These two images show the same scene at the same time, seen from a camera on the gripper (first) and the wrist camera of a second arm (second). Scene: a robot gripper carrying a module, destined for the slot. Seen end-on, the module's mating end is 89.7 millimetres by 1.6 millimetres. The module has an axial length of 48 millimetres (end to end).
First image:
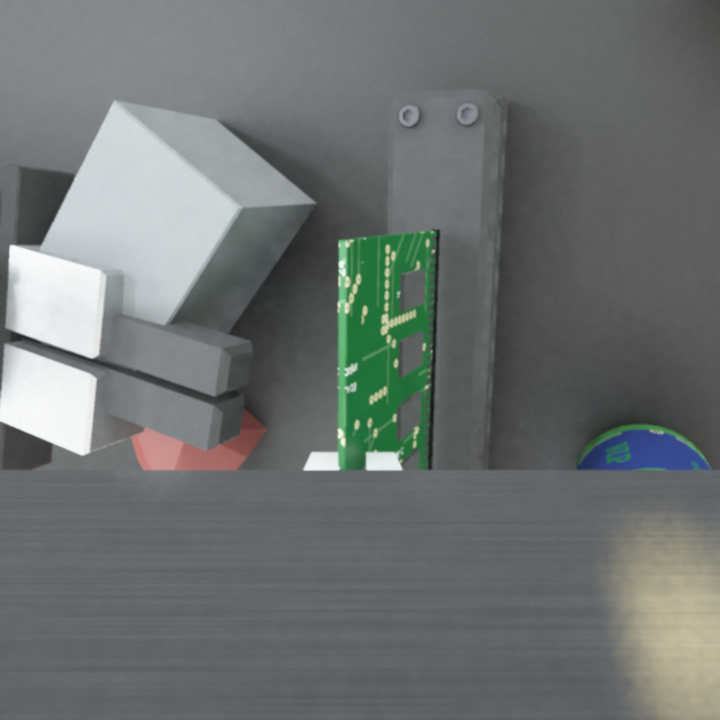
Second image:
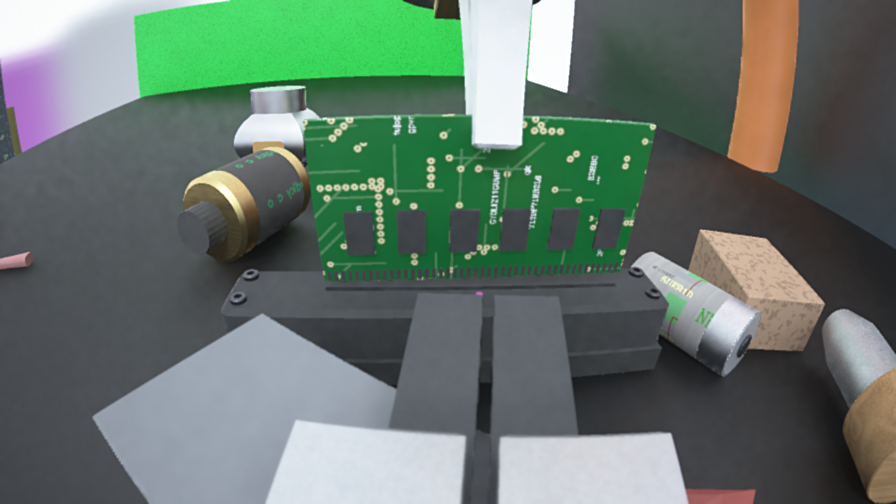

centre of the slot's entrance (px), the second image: (477, 288)
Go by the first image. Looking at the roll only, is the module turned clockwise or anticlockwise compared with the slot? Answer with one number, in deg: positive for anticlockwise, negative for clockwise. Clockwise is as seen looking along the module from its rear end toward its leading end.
0
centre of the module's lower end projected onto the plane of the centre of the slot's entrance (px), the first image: (430, 410)
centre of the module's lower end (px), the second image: (478, 276)
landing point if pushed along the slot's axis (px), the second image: (477, 288)
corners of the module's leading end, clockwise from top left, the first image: (429, 240), (436, 240), (424, 571), (418, 570)
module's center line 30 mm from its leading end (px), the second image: (485, 183)
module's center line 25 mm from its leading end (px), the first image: (389, 448)
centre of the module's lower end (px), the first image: (426, 415)
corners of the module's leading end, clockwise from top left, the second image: (333, 278), (611, 270), (613, 273), (332, 281)
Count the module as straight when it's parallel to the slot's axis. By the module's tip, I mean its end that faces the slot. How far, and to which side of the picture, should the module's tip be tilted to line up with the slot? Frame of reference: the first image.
7° to the left
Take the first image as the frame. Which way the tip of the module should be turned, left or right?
It should be turned to the left.
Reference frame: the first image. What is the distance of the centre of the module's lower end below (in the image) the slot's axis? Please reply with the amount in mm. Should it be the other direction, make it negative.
0
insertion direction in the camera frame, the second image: [-0.04, 0.89, 0.46]
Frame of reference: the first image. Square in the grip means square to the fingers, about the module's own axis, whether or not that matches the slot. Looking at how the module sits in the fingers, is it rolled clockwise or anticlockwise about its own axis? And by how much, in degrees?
clockwise, 1°
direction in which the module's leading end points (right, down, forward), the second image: [-0.02, 0.83, 0.56]
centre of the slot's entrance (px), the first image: (430, 410)
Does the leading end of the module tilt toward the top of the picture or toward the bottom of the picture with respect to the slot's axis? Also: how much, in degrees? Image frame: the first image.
down, 1°
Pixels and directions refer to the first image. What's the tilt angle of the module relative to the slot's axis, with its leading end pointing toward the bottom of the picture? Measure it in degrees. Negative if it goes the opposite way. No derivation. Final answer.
1
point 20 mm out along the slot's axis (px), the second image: (482, 226)
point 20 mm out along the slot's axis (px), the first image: (412, 437)
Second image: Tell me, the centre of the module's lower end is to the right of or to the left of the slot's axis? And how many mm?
0 mm
